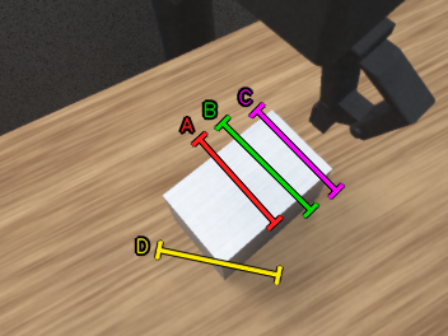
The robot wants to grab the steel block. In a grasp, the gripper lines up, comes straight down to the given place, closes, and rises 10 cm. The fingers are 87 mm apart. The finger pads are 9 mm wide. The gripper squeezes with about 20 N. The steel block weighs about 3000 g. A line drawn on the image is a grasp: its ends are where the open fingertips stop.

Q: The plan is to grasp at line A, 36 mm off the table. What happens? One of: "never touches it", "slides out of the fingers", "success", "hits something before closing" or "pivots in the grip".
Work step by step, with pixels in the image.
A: Open fingertips: [199, 139] and [274, 222]
Way in: a finger hits the steel block at [283, 209].
Answer: hits something before closing
